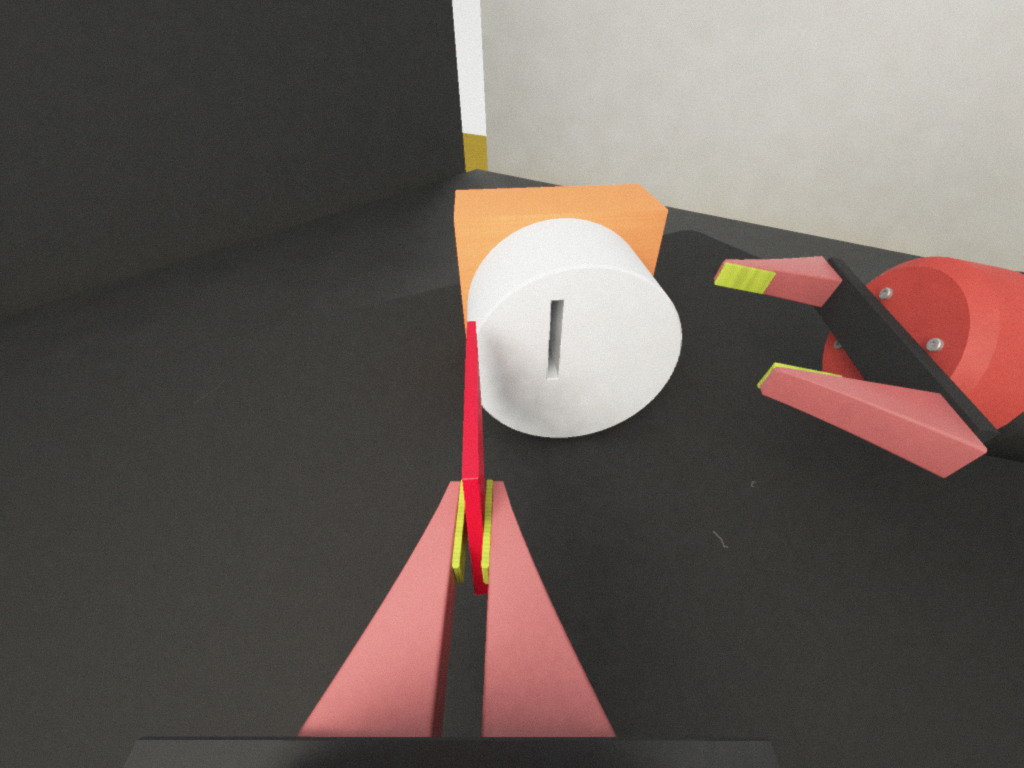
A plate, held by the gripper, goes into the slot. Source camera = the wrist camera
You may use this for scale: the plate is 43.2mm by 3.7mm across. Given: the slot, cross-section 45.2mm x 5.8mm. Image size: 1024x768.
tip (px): (474, 366)
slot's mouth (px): (555, 342)
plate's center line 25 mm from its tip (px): (475, 396)
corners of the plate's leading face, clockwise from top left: (466, 321), (475, 320), (481, 406), (473, 406)
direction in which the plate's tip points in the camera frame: [-0.09, -0.50, 0.86]
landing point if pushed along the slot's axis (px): (474, 346)
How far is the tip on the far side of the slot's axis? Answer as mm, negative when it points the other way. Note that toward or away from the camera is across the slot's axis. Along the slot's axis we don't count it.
-5
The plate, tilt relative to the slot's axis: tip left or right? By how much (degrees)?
left, 1°
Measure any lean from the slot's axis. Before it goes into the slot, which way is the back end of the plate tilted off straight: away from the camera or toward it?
The back end is tilted 10° toward the camera.
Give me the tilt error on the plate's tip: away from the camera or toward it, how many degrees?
Away from the camera, 10°
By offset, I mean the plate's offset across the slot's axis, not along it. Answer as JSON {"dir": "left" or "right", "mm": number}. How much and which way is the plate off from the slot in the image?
{"dir": "left", "mm": 38}
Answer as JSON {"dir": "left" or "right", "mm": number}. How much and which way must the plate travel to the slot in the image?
{"dir": "right", "mm": 38}
